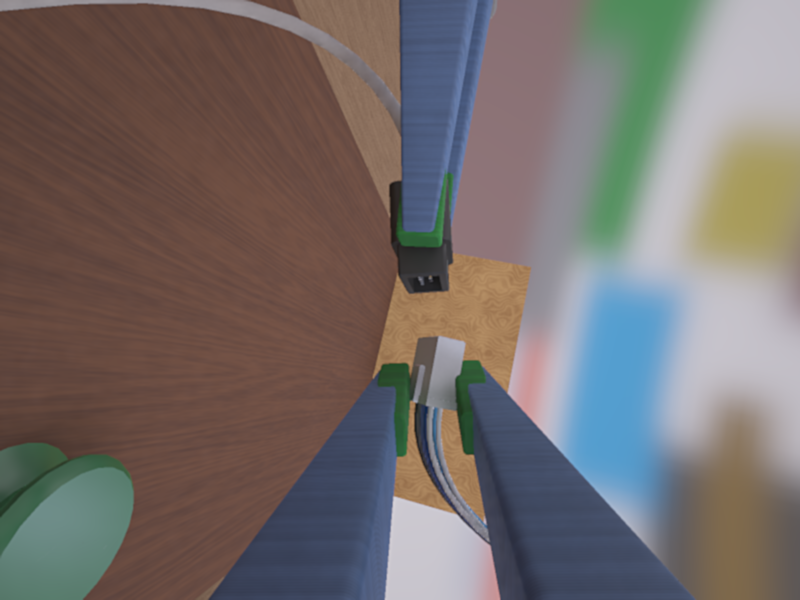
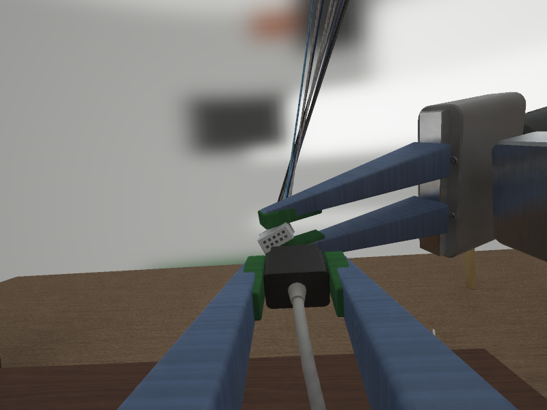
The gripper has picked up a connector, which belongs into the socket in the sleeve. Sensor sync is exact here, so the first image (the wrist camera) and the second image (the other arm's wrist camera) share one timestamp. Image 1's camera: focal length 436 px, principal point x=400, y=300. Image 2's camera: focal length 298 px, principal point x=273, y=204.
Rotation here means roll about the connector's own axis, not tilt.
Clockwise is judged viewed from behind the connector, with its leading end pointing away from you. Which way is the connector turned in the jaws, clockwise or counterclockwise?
Clockwise
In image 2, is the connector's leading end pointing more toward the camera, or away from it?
Toward
